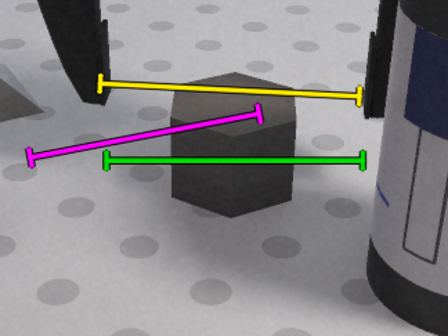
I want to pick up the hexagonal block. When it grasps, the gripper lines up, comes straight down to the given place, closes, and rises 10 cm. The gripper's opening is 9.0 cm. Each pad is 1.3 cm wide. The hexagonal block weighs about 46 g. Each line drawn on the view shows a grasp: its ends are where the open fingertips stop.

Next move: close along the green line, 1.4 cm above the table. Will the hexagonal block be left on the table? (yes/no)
no
